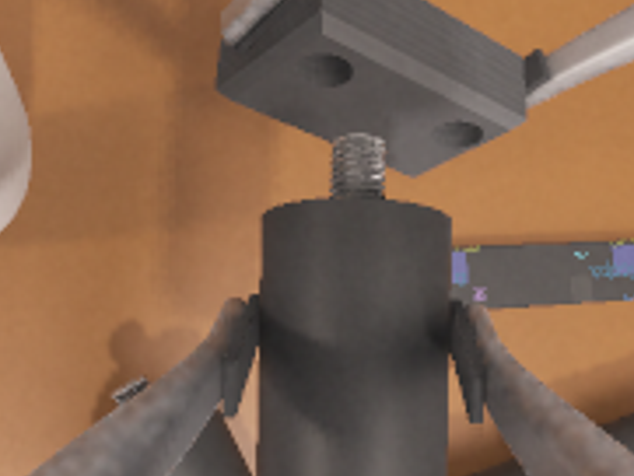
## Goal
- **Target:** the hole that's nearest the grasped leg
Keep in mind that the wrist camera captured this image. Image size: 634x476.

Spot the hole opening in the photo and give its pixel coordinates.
(324, 71)
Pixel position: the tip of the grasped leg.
(358, 142)
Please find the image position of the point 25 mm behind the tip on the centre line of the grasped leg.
(355, 283)
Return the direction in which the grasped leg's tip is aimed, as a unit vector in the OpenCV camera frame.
[0.02, -0.95, 0.32]
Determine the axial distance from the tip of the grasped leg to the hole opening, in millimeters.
14.2
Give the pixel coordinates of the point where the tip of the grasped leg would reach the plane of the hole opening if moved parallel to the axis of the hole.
(360, 75)
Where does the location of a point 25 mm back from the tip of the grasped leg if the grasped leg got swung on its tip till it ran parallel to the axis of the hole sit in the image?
(355, 275)
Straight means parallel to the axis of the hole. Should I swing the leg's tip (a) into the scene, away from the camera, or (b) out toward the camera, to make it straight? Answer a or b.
a
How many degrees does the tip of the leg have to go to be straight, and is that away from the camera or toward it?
11.0°, away from the camera
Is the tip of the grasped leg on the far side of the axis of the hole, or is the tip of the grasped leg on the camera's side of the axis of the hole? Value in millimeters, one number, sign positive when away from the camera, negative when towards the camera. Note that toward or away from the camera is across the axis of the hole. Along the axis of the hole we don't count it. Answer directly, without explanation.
1.0
